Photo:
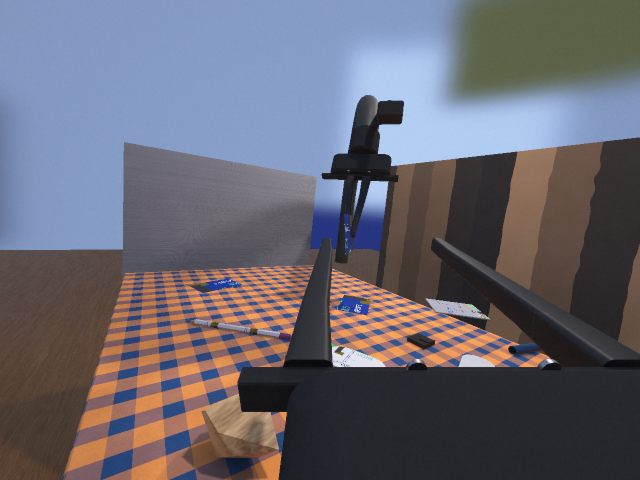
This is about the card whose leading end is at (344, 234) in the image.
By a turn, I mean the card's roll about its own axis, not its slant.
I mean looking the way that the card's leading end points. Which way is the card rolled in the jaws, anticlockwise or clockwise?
Clockwise

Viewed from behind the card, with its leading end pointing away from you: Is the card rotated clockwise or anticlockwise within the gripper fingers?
Clockwise

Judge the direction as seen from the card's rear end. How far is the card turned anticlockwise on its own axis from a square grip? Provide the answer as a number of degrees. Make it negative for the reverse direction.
-7.1

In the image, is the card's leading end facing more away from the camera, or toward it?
Toward
